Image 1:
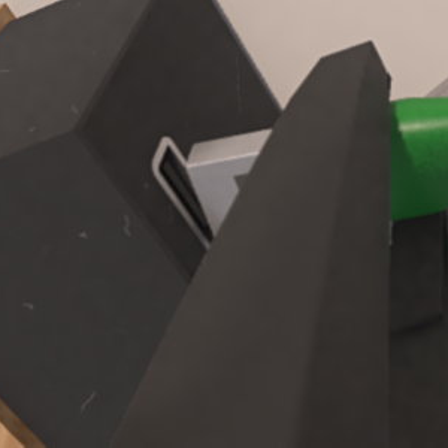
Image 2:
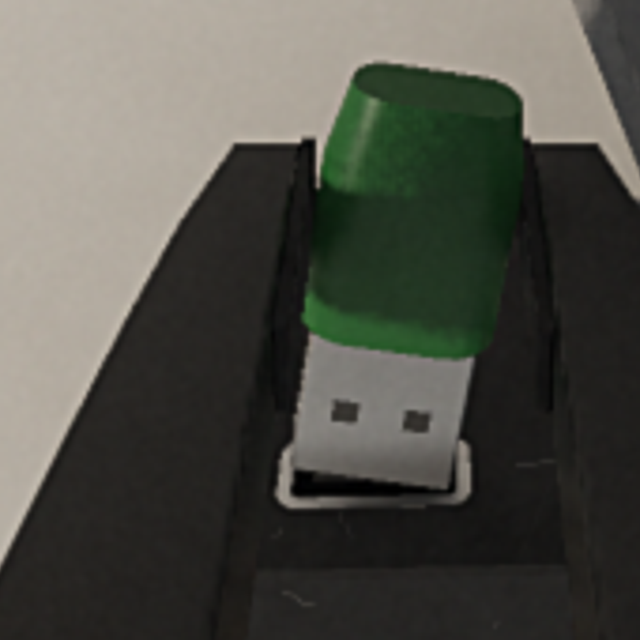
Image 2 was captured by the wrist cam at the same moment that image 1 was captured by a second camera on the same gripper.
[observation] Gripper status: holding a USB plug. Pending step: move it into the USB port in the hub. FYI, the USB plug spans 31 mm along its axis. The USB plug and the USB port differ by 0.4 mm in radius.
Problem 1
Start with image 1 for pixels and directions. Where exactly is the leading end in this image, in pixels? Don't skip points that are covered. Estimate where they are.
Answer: (205, 196)

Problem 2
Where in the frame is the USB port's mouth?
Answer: (190, 197)

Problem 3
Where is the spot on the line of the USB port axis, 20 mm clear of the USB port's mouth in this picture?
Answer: (346, 139)

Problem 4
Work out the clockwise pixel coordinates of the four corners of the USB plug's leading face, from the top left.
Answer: (192, 143), (226, 224), (218, 249), (183, 166)

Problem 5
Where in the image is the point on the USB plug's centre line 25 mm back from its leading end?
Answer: (419, 156)

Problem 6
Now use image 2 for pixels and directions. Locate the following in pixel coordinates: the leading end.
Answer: (370, 459)

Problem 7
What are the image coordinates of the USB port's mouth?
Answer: (374, 472)

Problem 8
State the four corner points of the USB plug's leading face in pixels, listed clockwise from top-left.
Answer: (294, 428), (448, 449), (449, 492), (288, 470)

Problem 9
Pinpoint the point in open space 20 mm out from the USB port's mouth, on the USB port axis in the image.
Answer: (364, 244)

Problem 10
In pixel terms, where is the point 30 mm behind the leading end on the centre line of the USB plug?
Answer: (435, 105)

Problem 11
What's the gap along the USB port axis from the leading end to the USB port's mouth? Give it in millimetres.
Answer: 2.4 mm

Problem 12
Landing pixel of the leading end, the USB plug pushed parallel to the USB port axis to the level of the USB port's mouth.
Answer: (371, 486)

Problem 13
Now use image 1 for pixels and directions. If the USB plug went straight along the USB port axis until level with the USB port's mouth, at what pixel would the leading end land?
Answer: (187, 203)

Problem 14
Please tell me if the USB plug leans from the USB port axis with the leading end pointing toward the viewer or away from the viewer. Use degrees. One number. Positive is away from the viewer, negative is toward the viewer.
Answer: -6

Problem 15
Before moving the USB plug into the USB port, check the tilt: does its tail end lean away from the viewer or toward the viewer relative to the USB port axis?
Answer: Away

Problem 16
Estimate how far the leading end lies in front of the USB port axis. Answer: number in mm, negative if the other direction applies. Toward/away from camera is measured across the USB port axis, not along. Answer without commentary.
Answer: +1.4

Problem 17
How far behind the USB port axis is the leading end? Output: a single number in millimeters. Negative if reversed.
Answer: -1.4

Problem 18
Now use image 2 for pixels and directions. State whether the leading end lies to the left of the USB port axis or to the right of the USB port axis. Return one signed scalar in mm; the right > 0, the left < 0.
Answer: -0.3
